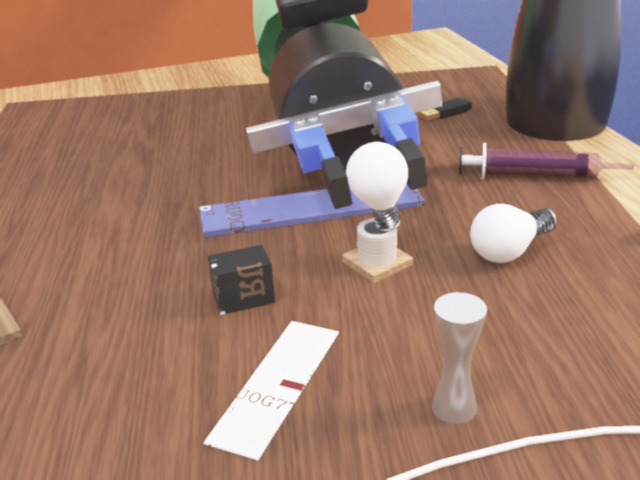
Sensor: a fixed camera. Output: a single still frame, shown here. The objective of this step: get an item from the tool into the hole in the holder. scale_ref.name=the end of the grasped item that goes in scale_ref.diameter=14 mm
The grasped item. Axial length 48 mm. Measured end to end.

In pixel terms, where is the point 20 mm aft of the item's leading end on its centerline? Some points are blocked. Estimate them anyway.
(381, 193)
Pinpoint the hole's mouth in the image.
(377, 227)
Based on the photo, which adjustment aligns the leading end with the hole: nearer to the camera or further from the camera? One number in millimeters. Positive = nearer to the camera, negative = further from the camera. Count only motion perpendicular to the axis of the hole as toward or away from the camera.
1.4
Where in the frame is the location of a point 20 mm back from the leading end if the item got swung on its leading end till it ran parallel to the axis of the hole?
(388, 191)
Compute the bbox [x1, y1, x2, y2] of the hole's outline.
[363, 221, 390, 234]
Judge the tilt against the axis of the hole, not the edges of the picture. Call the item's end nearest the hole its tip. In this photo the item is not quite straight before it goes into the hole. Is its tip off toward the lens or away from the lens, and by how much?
Away from the lens, 3°
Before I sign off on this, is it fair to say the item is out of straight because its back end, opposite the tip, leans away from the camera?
No
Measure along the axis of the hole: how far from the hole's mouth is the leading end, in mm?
1.3 mm
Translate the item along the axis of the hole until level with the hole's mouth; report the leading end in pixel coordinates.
(387, 226)
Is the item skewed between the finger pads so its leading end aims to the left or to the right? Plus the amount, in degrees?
Right, 3 degrees
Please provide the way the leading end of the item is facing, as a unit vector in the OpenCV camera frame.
[0.23, 0.81, 0.54]
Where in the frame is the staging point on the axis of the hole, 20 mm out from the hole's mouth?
(376, 195)
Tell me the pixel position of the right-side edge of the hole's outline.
(390, 227)
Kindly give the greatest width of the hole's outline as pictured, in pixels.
27 px
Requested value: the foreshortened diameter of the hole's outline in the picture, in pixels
13 px
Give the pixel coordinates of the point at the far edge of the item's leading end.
(387, 217)
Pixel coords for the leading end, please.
(387, 224)
